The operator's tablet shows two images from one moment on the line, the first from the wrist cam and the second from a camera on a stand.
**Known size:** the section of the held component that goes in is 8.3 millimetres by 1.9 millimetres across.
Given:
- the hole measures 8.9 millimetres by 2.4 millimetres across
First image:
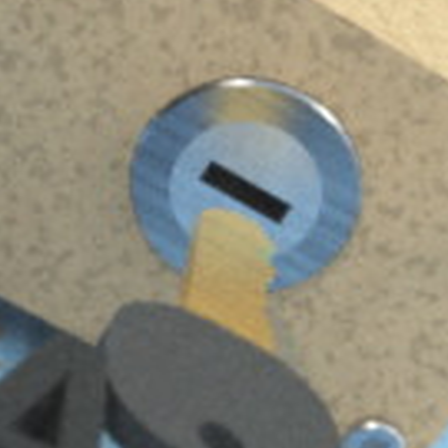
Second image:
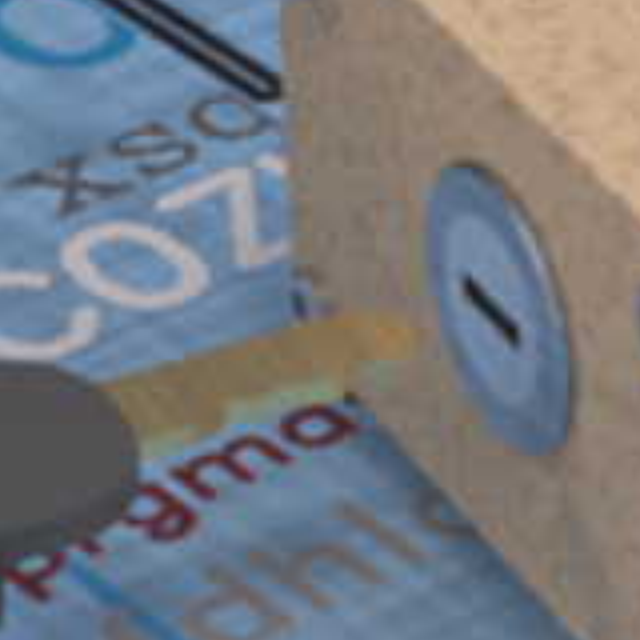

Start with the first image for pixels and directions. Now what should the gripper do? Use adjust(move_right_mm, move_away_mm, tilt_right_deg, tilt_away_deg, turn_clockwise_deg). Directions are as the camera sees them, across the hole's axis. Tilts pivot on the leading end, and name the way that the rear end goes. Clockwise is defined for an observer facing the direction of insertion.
adjust(0.2, -0.2, 0, 0, 0)
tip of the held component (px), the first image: (240, 225)
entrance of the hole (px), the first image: (245, 192)
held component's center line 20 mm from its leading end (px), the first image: (226, 330)
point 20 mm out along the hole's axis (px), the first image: (234, 291)
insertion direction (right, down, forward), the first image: [0.04, -0.55, 0.83]
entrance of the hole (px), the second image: (491, 310)
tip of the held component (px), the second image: (407, 337)
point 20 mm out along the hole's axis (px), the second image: (238, 386)
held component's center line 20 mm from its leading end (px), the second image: (151, 414)
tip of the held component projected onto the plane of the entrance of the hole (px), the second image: (490, 312)
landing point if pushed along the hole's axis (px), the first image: (243, 194)
